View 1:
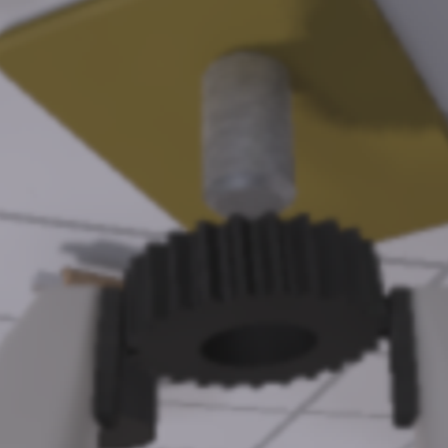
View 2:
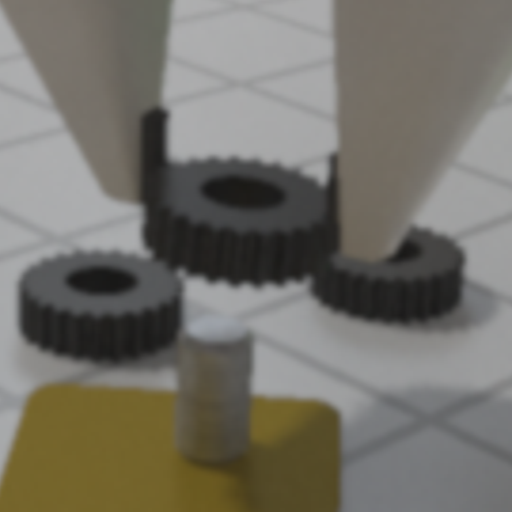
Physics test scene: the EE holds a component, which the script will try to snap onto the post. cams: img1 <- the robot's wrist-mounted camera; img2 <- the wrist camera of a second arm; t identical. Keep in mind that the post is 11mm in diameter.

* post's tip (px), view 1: (249, 205)
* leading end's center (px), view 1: (251, 273)
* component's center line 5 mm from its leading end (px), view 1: (255, 316)
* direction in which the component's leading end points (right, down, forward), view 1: [-0.09, -0.80, 0.59]
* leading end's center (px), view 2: (237, 246)
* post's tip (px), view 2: (217, 329)
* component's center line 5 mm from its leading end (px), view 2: (240, 214)
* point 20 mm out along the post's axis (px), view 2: (223, 198)
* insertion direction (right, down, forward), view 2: [-0.07, 0.94, 0.34]
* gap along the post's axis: 11 mm
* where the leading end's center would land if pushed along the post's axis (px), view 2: (233, 317)
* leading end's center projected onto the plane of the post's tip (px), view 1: (249, 185)

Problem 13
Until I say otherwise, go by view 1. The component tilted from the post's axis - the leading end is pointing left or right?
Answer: left

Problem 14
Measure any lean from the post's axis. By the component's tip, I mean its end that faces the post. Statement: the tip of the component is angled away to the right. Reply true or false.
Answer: false

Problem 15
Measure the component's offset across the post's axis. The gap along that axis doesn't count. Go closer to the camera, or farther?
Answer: Farther.

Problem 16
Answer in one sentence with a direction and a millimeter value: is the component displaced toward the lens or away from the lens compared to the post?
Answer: It is displaced 5 mm toward the lens.
